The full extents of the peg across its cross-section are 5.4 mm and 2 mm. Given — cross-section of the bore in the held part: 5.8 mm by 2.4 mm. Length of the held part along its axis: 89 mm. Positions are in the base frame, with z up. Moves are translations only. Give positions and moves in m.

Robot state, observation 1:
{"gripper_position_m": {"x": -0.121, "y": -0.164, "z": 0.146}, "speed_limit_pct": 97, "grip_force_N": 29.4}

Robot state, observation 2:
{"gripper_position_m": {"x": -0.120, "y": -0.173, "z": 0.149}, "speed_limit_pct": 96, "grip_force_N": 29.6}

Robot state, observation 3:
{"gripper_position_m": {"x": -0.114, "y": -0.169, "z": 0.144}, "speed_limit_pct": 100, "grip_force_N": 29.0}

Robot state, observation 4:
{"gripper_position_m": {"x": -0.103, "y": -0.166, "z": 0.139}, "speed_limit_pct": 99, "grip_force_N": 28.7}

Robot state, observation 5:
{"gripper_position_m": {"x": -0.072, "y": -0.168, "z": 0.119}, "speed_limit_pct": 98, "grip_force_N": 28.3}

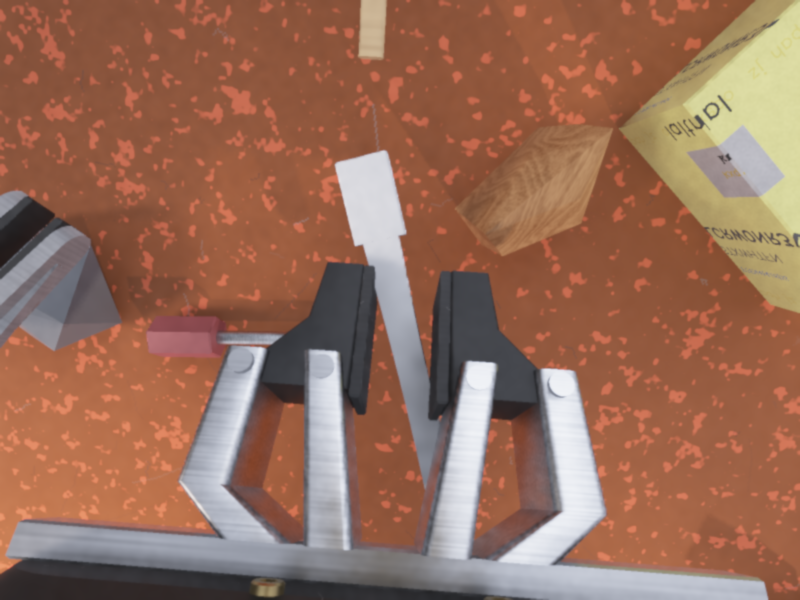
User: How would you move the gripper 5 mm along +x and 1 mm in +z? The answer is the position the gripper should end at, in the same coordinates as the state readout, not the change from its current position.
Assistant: {"x": -0.067, "y": -0.168, "z": 0.120}
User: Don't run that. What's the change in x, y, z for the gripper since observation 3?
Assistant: {"x": 0.042, "y": 0.001, "z": -0.025}
